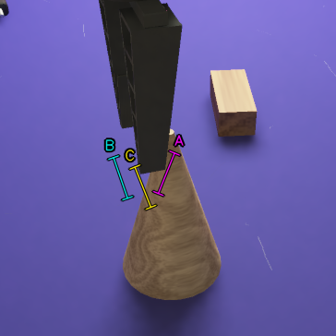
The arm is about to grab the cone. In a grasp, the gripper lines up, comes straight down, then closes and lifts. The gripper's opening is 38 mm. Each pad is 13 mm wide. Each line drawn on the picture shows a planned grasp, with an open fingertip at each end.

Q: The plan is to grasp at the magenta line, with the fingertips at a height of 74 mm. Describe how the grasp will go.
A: It's held firmly, and lifts cleanly.
